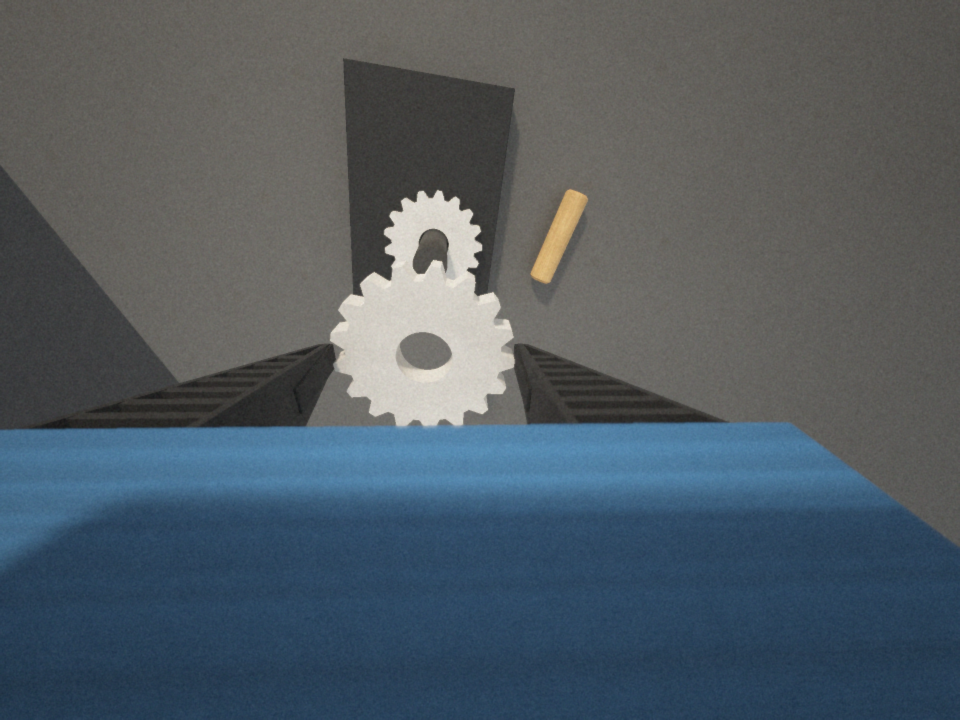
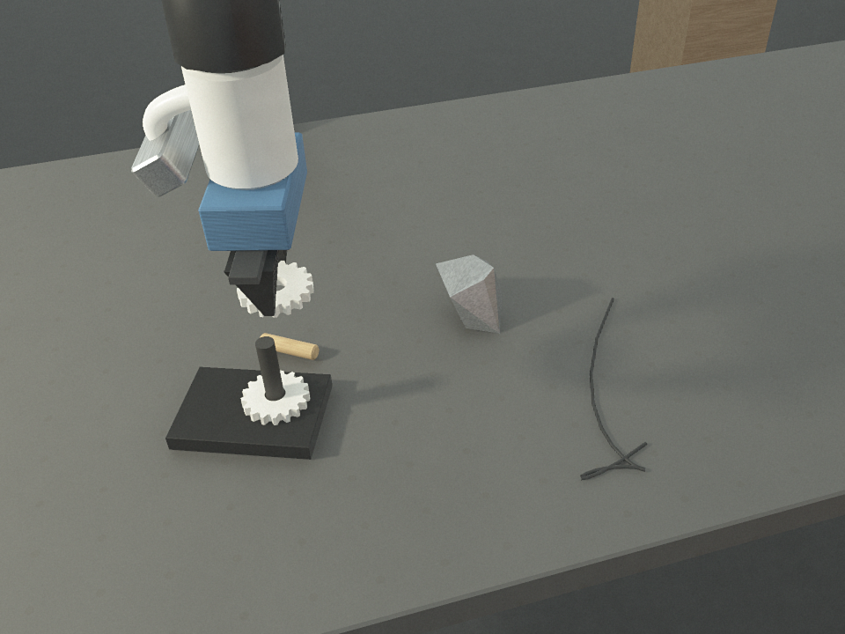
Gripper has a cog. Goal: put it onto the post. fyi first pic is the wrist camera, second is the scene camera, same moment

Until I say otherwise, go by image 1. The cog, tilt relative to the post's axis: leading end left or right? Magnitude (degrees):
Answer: 3° right
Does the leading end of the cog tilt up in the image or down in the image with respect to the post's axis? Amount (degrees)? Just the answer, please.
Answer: 0°
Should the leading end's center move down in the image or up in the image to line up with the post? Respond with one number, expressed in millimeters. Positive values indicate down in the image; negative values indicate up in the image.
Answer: -15.0
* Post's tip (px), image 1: [430, 264]
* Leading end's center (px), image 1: [426, 346]
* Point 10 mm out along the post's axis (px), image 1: [429, 270]
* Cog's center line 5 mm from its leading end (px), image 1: [425, 354]
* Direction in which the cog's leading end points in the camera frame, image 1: [-0.04, -0.47, 0.88]
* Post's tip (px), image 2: [264, 342]
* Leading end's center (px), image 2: [276, 292]
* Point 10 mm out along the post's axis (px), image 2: [262, 331]
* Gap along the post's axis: 44.8 mm
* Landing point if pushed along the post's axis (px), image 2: [285, 342]
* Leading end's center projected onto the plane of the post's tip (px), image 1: [431, 301]
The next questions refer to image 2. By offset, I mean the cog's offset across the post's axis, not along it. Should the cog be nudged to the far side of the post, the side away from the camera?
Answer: Yes
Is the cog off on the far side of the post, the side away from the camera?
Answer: No
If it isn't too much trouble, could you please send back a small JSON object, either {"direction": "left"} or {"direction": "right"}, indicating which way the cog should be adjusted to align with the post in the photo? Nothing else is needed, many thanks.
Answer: {"direction": "left"}
